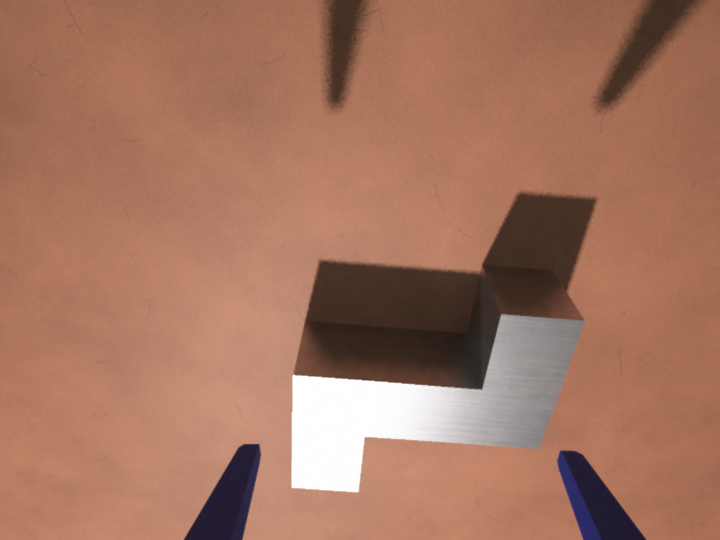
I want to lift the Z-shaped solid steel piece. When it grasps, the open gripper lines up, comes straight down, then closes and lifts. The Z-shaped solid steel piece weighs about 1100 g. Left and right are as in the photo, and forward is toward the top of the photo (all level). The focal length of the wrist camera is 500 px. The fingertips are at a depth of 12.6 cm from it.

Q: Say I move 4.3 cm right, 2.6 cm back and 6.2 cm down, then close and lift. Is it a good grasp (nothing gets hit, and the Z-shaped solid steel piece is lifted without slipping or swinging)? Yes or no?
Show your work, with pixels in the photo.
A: Open fingertips: (410, 369) and (607, 373)
Their height above the table: 1.7 cm
Way in: a finger hits the Z-shaped solid steel piece at (412, 404).
Answer: No
